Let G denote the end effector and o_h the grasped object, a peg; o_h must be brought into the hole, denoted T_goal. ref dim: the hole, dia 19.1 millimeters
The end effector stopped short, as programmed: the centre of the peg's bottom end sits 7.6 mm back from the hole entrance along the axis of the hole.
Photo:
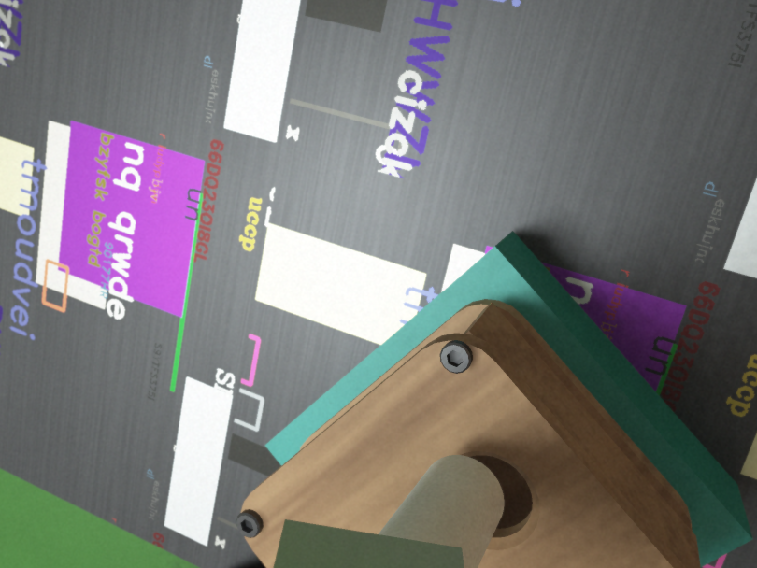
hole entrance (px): [486, 501]
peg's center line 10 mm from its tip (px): [449, 517]
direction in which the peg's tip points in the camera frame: [0.36, -0.13, 0.92]
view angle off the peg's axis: 33°
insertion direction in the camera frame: [0.32, -0.18, 0.93]
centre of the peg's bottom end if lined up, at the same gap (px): [477, 521]
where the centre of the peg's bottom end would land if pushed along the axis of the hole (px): [473, 473]
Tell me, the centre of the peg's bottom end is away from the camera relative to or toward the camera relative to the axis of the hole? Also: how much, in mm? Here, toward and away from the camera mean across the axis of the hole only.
4.5 mm toward
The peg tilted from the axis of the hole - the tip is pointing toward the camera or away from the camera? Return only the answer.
away
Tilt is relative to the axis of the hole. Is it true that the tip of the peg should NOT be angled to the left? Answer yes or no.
no
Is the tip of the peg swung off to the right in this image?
Yes.
